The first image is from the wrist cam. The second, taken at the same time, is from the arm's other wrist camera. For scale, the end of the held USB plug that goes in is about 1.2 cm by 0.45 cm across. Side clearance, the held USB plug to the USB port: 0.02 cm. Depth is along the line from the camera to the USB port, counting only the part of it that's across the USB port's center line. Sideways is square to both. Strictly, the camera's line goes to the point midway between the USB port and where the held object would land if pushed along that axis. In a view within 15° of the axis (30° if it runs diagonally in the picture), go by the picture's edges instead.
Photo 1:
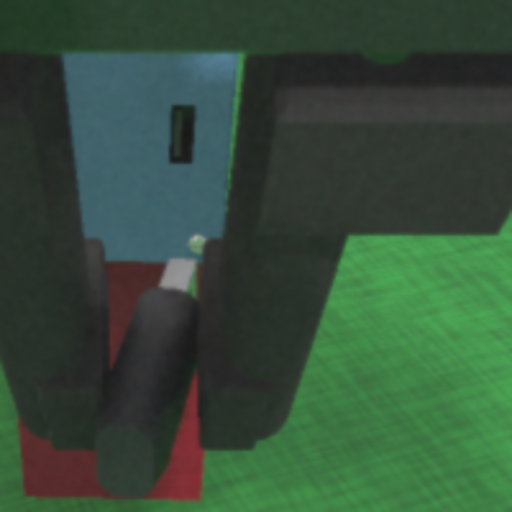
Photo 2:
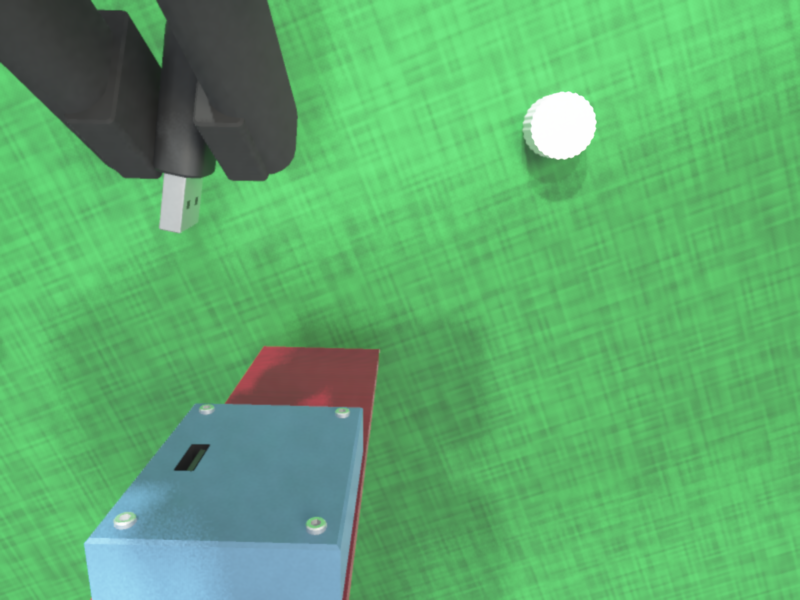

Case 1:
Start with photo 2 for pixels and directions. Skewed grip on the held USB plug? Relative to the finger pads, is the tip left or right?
Left
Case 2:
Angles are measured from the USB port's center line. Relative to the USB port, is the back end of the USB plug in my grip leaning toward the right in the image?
Yes
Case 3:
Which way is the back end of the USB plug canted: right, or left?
It's canted right.
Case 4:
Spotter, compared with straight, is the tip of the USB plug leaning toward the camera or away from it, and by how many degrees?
Away from the camera, 6°
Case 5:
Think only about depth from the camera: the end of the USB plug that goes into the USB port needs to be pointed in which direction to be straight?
Toward the camera
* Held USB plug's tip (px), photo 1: (182, 291)
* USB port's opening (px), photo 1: (182, 135)
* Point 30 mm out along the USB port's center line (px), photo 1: (185, 208)
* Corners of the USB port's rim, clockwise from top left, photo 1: (171, 104), (196, 105), (192, 164), (168, 163)
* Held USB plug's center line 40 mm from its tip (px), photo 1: (132, 438)
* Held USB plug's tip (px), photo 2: (179, 226)
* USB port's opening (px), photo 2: (192, 456)
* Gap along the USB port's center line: 56.3 mm
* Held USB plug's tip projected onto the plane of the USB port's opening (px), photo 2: (197, 455)
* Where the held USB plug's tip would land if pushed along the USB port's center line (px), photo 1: (177, 137)
